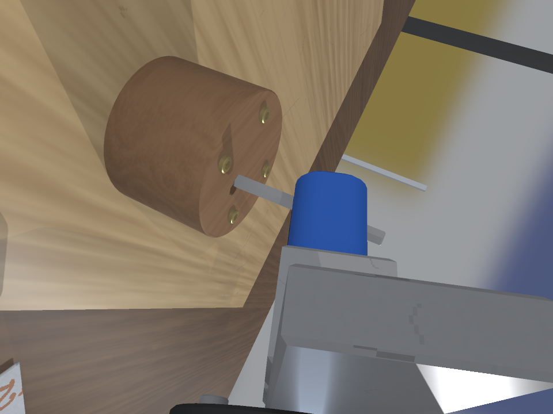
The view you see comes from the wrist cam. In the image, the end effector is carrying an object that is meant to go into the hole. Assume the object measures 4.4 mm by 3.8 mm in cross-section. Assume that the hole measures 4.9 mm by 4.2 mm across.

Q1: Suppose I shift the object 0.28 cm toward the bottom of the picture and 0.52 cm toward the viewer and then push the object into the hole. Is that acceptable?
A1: No. That move goes the wrong way. Tilt the object's rear end 2.9° away from the viewer, pivoting on its tip. Shift the object 0.28 cm toward the bottom of the picture and 0.52 cm away from the viewer. Then push it straight in.
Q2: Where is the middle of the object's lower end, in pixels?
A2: (236, 180)
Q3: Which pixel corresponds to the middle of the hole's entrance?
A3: (233, 189)
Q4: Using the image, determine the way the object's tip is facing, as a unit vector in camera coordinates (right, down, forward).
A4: [-0.88, -0.36, 0.31]
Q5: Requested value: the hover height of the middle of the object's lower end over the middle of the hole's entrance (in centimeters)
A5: 0.21 cm
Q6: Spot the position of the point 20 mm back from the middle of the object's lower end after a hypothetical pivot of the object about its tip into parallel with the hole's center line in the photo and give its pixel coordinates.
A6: (295, 206)
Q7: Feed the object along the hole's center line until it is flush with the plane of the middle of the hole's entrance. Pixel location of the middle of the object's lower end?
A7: (231, 178)
